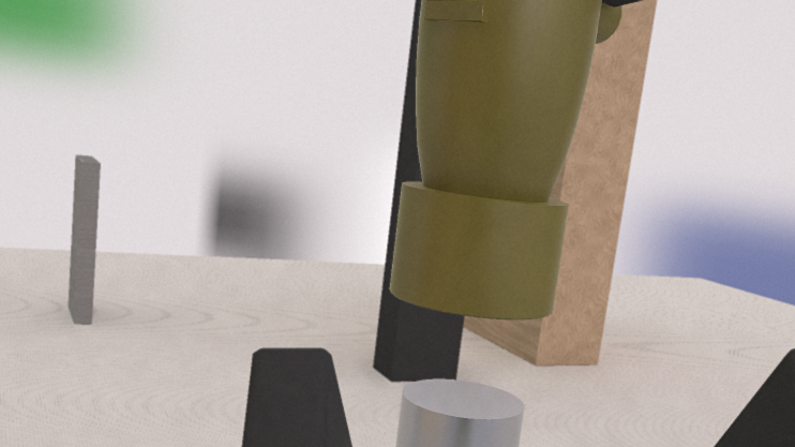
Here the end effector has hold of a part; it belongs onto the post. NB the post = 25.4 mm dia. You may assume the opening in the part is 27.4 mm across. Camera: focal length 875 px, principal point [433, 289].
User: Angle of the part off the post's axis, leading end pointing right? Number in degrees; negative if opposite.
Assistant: 0

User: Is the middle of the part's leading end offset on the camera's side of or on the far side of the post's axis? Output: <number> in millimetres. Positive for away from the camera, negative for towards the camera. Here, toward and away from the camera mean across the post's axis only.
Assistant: -3.3

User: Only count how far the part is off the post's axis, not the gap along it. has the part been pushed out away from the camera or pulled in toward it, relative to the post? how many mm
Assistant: pulled in toward the camera, 3.3 mm

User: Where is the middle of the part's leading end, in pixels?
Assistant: [470, 299]

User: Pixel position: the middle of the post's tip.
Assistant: [463, 397]

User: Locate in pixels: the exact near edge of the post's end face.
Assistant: [461, 417]

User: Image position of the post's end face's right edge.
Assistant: [524, 406]

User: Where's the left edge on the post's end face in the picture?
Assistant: [402, 389]

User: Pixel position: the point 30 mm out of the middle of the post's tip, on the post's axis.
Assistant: [482, 254]

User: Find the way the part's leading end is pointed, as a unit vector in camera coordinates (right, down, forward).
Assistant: [-0.12, 0.98, 0.18]

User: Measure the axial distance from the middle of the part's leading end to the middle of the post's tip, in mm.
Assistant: 21.2

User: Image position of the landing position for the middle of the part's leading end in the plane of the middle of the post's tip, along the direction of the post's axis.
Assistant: [457, 401]

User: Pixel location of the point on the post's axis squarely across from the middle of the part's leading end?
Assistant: [477, 297]
